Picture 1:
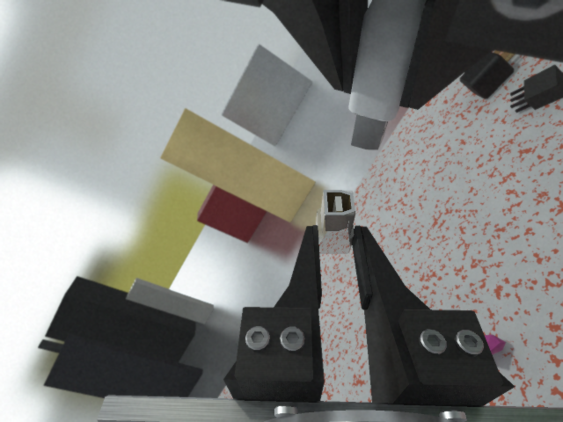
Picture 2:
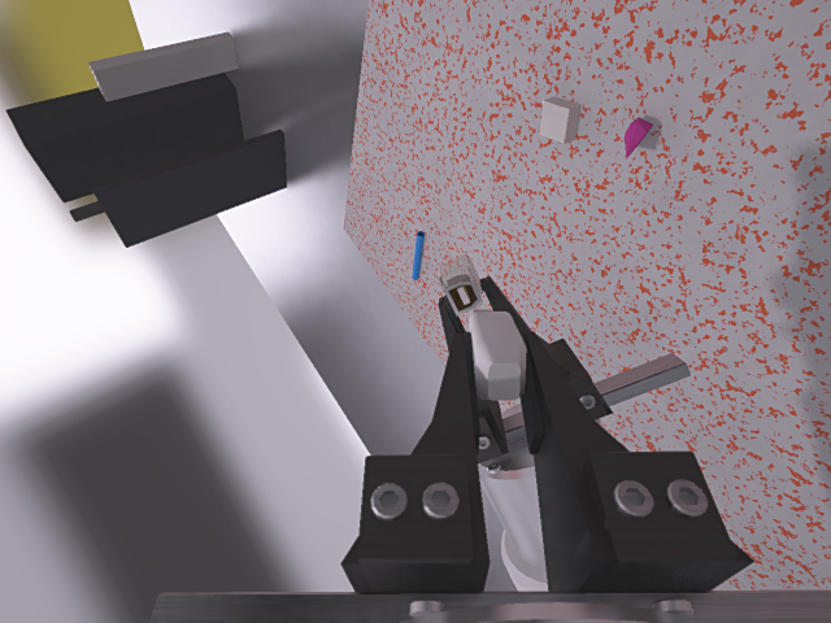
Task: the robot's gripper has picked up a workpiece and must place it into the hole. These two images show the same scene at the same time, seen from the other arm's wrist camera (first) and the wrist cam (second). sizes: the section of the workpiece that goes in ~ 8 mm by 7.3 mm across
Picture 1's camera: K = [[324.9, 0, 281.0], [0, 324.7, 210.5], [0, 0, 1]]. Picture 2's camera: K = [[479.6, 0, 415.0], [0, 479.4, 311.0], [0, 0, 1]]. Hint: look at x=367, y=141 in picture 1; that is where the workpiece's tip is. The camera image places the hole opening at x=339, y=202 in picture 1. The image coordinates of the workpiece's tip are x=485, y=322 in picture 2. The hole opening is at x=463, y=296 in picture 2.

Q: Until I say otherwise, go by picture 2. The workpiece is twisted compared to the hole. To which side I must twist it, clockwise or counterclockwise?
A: Counterclockwise
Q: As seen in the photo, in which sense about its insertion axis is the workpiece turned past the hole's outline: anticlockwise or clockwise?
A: clockwise
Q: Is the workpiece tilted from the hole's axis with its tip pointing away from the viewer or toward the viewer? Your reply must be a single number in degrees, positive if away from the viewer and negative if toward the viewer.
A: 3
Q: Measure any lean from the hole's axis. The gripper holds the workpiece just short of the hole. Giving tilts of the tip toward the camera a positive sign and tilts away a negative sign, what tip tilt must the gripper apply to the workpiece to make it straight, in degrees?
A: +3°
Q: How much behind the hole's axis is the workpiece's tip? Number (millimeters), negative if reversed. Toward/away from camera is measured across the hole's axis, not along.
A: -1.0
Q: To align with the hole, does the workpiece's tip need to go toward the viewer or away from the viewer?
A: Away
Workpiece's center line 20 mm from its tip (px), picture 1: x=384, y=72
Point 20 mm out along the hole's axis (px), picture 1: x=346, y=161
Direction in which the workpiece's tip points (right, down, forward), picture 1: [0.02, 0.63, 0.78]
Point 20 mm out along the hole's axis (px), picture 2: x=468, y=318
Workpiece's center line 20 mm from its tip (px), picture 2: x=493, y=348
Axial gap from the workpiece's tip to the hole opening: 28.0 mm
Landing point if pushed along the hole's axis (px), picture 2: x=476, y=291
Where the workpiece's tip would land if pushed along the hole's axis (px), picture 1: x=353, y=202
